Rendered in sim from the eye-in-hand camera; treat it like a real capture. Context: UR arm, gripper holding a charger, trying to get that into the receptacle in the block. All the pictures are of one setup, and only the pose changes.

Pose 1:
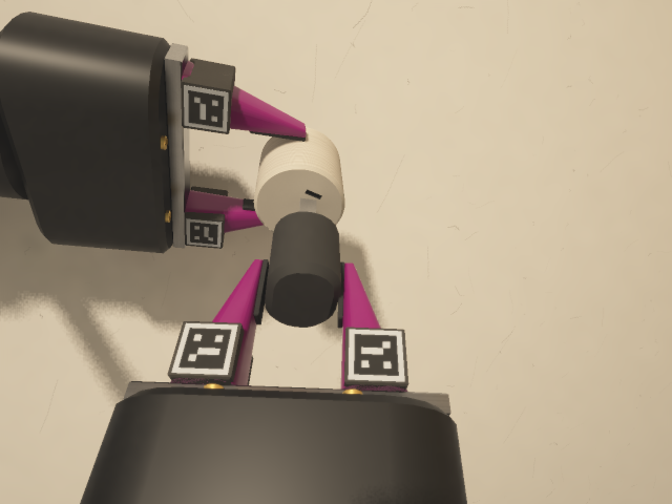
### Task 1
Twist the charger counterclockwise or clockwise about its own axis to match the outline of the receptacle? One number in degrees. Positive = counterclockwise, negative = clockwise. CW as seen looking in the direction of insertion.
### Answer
-18
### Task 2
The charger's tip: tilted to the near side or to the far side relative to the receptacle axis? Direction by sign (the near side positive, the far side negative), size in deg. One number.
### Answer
0
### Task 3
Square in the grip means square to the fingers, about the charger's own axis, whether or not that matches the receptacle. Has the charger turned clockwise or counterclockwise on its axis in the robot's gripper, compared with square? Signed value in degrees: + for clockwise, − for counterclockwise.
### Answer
10
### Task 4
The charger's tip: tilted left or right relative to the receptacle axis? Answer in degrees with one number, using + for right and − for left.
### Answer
1
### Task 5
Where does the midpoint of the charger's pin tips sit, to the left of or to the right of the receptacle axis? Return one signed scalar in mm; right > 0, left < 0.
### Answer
-0.2
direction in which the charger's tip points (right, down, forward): [-0.03, -0.68, 0.74]

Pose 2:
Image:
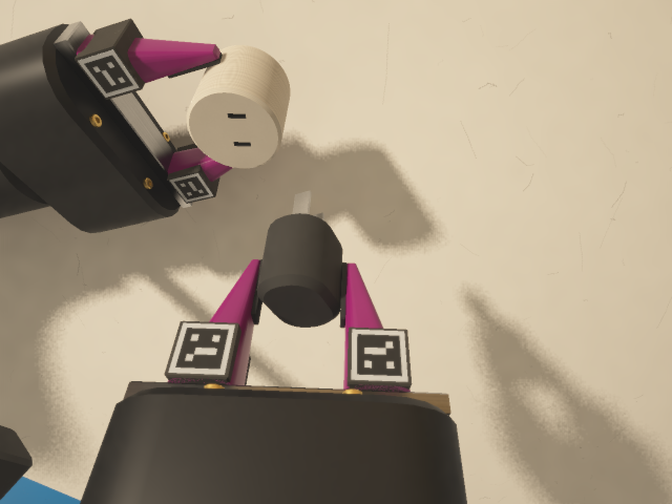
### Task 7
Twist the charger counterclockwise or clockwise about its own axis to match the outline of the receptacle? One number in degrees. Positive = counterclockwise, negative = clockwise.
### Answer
-23
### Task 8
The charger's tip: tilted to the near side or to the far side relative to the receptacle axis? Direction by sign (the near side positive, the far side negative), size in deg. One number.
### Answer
0
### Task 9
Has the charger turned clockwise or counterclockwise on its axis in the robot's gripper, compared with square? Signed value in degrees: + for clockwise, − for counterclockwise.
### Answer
-23
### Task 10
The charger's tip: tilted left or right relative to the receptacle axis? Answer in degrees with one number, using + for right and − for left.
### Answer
0
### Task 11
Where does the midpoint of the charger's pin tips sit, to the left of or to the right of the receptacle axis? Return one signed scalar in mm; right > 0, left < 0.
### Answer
32.2
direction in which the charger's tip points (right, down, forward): [0.04, -0.79, 0.62]

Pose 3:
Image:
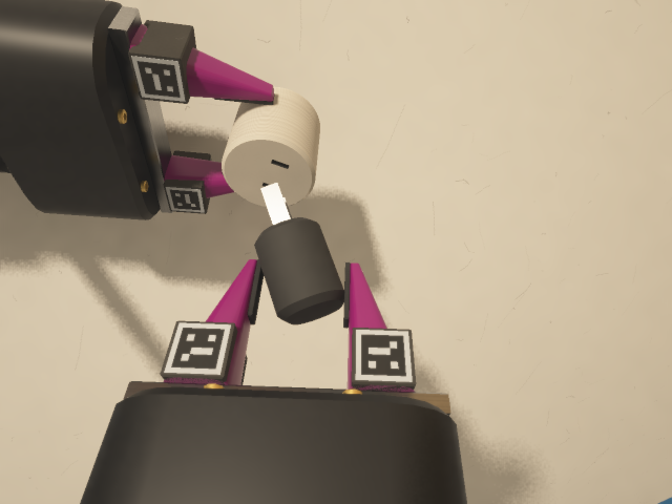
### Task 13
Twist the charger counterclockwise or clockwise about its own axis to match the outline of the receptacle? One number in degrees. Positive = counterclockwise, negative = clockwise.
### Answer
-32
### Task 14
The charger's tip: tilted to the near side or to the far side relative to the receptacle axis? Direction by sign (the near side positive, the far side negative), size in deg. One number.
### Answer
14
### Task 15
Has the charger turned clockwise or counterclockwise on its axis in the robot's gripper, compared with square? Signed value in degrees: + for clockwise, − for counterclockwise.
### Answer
-5
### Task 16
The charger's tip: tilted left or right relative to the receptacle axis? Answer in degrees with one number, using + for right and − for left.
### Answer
-26
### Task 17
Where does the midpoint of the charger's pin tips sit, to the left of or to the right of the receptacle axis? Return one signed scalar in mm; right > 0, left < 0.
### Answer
0.4
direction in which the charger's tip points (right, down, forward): [-0.34, -0.89, 0.29]

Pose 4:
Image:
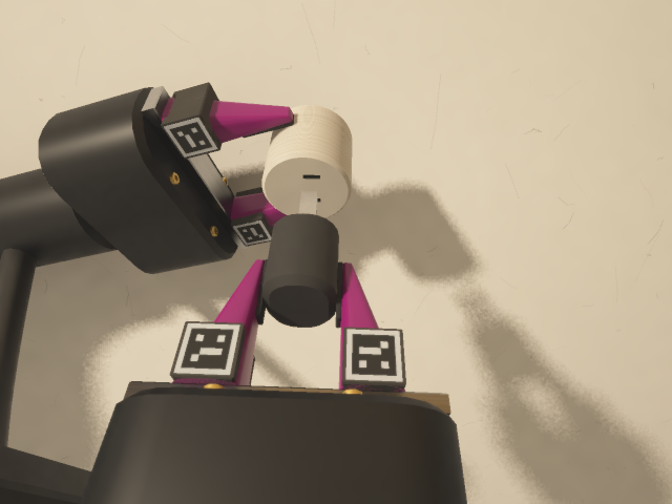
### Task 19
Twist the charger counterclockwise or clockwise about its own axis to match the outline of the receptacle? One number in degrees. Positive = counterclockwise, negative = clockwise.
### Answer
0
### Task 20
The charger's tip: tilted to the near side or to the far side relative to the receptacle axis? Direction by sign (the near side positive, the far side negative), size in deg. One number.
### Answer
0
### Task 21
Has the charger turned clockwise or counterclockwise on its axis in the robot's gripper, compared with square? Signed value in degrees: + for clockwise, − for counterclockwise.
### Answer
0
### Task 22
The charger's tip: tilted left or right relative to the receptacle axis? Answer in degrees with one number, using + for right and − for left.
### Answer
0
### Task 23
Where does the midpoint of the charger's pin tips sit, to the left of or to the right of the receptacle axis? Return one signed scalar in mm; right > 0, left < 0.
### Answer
0.0
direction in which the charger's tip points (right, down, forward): [0.03, -0.79, 0.62]

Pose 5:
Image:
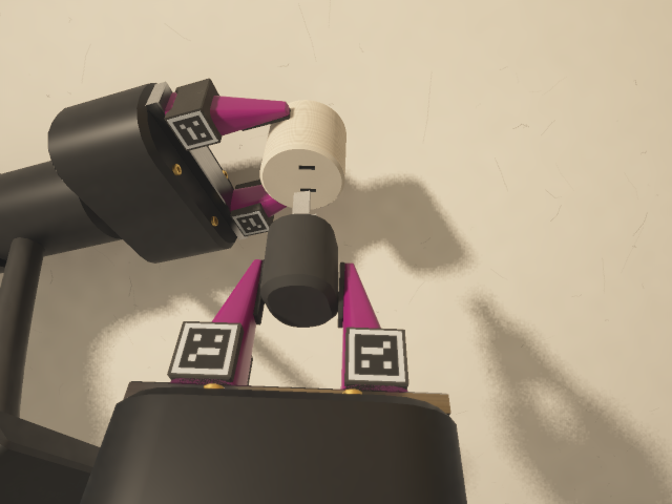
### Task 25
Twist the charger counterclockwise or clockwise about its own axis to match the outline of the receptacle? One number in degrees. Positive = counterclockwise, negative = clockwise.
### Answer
-10
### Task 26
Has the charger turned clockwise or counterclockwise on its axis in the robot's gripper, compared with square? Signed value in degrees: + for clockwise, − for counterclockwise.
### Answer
-10
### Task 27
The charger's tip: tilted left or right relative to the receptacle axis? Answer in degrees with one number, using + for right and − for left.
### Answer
-2
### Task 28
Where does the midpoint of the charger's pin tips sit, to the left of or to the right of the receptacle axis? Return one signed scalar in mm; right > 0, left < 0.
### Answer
0.6
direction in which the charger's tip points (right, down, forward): [-0.01, -0.79, 0.62]

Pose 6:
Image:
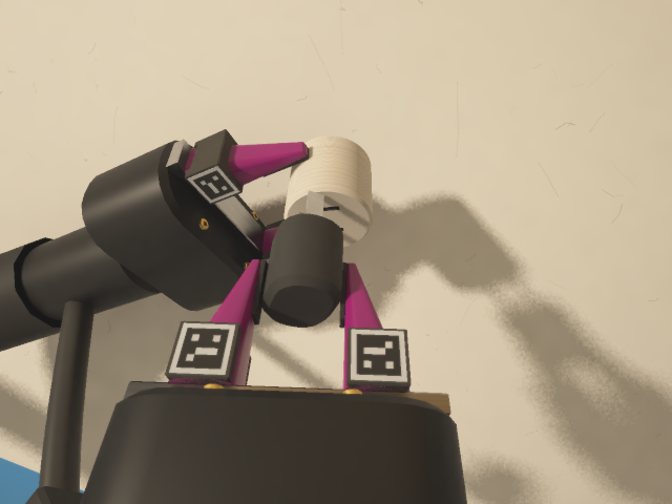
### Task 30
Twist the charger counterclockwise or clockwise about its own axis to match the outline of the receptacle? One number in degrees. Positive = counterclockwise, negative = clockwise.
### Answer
30
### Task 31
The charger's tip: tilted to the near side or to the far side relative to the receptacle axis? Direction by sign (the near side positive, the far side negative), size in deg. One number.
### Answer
0
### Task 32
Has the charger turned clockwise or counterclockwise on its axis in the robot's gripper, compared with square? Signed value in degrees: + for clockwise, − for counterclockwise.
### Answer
20
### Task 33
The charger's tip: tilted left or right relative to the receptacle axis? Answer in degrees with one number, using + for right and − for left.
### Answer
0
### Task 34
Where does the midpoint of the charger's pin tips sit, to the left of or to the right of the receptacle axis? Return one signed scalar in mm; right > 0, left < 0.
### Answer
-9.5
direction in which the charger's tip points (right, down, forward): [0.03, -0.79, 0.62]

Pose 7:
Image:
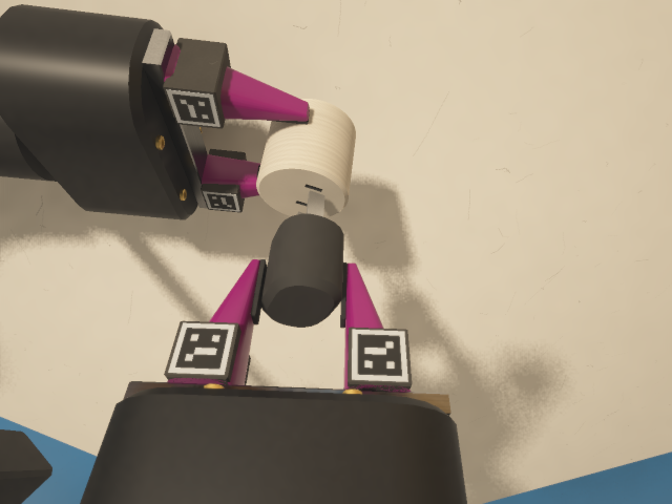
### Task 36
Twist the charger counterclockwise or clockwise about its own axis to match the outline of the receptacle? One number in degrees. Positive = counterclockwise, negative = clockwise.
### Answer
2
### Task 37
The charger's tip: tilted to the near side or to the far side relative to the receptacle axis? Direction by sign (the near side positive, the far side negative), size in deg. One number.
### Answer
-12
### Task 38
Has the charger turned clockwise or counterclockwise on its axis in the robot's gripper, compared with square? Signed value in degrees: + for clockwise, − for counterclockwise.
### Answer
24
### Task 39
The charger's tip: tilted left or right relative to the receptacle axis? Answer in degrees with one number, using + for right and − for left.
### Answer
-2
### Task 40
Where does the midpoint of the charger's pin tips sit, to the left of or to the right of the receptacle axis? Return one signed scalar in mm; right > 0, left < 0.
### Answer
1.4
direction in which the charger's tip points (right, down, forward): [0.03, -0.79, 0.62]

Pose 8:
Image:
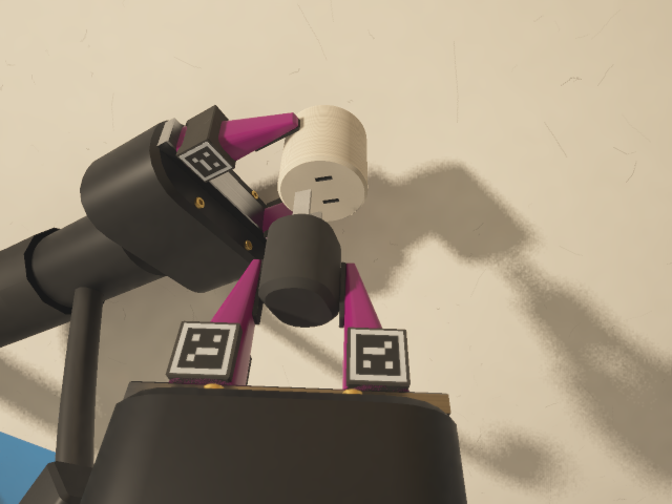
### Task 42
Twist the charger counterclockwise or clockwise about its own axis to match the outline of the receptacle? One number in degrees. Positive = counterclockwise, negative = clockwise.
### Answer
-4
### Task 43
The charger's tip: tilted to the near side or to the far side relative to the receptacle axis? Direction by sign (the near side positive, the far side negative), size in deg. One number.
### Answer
0
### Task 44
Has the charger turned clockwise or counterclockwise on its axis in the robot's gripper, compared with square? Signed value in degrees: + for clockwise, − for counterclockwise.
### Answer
-17
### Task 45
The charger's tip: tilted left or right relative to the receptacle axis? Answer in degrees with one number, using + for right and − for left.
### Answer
0
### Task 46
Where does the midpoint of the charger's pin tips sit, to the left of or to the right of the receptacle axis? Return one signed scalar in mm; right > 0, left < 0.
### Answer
-6.9
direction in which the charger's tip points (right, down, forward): [0.03, -0.81, 0.59]
